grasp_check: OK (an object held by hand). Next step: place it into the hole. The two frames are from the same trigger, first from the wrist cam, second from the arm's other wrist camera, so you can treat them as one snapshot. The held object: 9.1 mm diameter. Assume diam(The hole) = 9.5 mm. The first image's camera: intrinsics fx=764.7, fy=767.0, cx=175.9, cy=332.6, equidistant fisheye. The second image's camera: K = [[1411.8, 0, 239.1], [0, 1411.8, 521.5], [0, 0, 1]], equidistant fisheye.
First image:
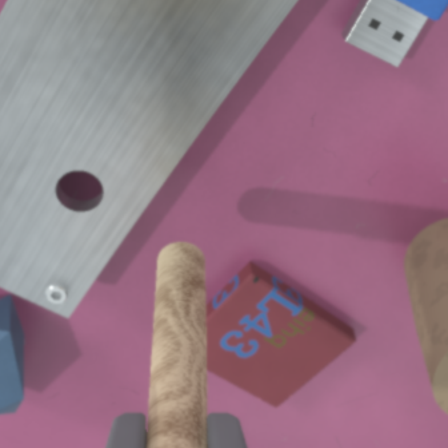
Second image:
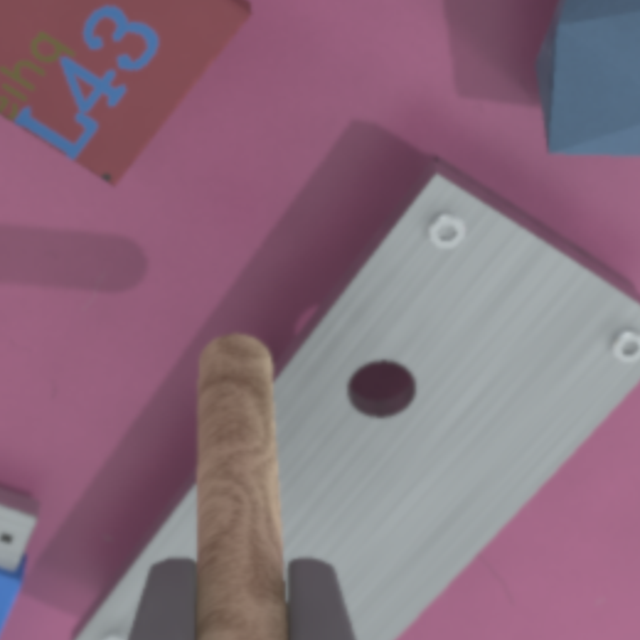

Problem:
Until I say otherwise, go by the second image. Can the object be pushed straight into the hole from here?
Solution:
No. Shift the object 0.019 m right and 0.012 m away from the camera. Then slide it straight in.
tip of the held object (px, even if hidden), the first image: (181, 259)
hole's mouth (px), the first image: (79, 191)
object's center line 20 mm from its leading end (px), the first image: (179, 328)
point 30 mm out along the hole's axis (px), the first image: (60, 286)
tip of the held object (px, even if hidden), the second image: (235, 362)
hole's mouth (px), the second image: (381, 389)
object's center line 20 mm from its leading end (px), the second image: (237, 455)
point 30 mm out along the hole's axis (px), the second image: (401, 529)
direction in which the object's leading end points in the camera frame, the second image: [-0.02, -0.63, 0.78]
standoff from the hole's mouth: 0.009 m
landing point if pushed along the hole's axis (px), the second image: (235, 325)
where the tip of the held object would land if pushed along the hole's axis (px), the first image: (181, 233)

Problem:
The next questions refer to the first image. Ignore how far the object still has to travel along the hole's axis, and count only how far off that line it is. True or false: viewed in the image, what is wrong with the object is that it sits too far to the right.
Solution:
True

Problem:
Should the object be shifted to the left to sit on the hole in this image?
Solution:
Yes

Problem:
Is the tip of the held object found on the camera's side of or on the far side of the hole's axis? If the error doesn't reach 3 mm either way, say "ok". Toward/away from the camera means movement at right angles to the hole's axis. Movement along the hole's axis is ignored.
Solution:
far side
